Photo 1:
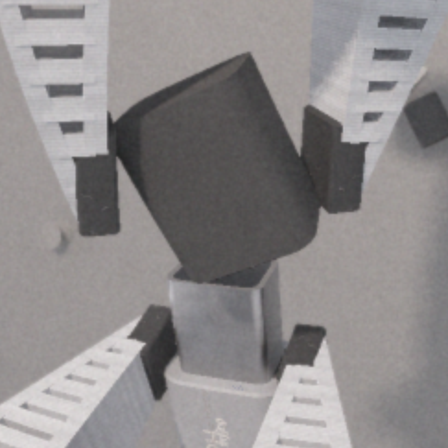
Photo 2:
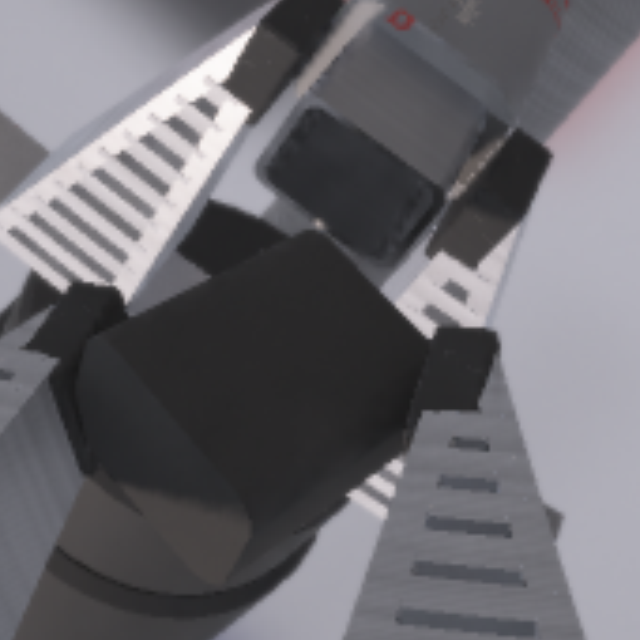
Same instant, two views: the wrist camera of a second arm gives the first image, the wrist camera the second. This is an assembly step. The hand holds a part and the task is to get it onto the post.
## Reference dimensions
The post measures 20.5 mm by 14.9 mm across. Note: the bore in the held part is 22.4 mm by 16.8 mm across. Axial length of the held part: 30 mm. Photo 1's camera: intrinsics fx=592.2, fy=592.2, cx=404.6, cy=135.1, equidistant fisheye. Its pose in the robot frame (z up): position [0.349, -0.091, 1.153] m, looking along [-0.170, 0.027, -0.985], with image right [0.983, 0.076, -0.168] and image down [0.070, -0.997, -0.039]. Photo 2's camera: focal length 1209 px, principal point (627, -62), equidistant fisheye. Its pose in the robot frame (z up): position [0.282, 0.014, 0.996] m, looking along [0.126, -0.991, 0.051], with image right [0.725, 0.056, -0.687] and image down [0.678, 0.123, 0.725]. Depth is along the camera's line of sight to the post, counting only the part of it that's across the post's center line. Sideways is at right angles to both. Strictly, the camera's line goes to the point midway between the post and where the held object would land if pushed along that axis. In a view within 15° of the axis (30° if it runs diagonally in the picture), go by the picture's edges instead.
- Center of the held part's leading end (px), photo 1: (257, 239)
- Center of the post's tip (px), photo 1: (223, 269)
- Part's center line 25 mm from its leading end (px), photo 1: (191, 116)
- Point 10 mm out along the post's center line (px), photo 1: (219, 223)
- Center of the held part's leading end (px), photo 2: (356, 341)
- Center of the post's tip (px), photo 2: (347, 185)
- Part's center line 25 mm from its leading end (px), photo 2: (190, 443)
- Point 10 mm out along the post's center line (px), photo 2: (318, 229)
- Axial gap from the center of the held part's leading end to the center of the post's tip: 11.4 mm
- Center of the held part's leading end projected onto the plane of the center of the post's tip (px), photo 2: (385, 286)
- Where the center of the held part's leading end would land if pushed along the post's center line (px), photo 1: (260, 295)

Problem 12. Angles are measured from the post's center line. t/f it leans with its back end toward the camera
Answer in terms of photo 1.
true

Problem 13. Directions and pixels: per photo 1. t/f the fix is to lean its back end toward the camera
false

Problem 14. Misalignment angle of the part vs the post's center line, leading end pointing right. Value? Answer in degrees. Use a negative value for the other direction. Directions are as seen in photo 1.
+24.3

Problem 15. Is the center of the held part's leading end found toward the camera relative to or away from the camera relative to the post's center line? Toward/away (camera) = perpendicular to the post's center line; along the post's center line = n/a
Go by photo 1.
Toward

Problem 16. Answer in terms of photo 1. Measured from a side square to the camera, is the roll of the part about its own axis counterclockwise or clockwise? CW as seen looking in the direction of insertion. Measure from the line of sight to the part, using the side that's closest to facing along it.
Clockwise

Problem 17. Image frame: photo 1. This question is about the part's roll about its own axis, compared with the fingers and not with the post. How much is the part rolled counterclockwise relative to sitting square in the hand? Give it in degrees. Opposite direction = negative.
-30.6

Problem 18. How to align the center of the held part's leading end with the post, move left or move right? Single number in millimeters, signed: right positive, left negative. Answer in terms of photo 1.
-7.0

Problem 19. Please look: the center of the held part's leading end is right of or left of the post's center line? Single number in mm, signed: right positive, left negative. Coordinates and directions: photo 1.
+7.0

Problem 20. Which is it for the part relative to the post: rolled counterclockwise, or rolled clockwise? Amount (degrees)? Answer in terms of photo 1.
Counterclockwise, 6.5°

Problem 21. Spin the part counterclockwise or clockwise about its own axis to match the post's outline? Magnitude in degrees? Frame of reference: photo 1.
Clockwise, 6.5°
